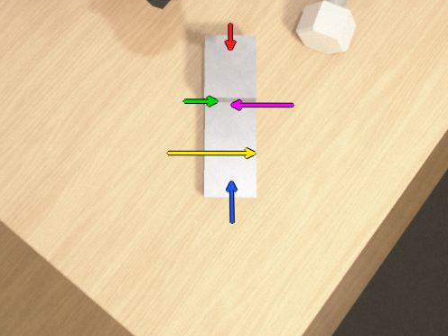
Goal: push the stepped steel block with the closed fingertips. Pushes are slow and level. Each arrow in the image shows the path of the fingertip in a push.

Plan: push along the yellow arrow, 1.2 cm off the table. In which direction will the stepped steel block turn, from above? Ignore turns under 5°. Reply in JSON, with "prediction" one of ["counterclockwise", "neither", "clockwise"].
{"prediction": "counterclockwise"}
